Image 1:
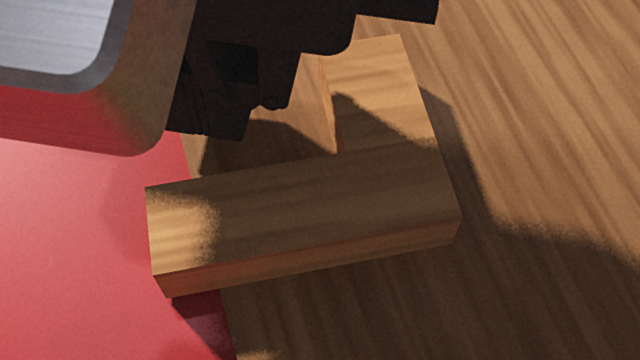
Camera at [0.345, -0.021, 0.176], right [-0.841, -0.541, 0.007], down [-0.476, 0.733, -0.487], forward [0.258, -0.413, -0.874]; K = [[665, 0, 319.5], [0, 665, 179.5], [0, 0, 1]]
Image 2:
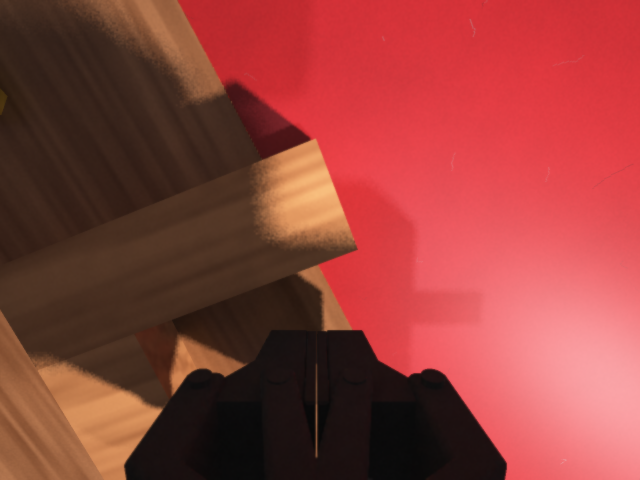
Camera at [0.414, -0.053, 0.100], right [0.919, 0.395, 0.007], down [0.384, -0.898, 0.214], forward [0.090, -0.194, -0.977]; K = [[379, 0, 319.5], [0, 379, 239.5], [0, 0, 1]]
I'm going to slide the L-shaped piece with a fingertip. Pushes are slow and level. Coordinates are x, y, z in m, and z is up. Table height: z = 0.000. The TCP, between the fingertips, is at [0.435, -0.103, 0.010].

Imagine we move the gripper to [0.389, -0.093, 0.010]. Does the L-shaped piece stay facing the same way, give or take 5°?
No

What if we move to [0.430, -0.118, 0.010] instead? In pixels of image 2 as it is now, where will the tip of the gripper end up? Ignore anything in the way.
[278, 404]
